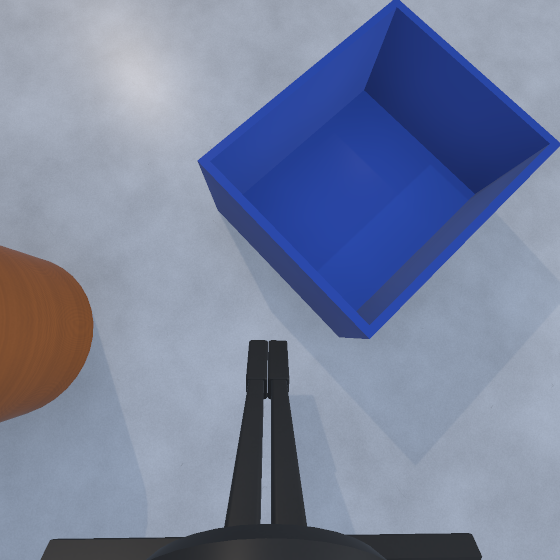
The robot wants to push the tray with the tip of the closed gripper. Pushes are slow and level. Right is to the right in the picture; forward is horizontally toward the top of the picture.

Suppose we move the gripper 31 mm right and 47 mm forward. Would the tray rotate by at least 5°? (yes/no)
no

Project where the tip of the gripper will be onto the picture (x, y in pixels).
(327, 260)

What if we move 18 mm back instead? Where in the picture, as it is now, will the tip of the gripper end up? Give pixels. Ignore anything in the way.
(267, 386)

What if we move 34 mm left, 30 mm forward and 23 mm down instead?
(211, 295)

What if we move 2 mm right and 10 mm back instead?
(271, 370)

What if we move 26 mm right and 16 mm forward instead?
(318, 317)
